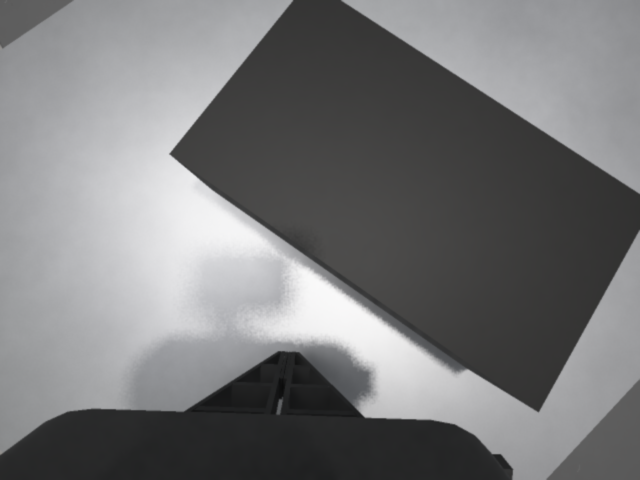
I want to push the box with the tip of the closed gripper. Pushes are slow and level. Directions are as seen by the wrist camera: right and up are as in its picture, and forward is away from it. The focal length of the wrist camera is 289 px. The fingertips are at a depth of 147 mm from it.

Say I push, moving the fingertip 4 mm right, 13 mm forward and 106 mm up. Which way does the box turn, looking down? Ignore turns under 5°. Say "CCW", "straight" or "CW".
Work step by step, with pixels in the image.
The push goes from [288, 360] to [298, 159].
In the image, it goes mostly up.
The center of mass is at [397, 195].
The push's line passes left of the center of mass.
Pushing up, left of the center of mass, turns it clockwise.
Answer: CW

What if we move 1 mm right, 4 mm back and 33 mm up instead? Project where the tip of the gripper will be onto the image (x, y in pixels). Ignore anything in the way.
[288, 298]

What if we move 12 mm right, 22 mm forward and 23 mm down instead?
[312, 385]

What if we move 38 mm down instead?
[287, 434]

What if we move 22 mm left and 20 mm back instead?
[232, 379]

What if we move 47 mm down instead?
[288, 453]
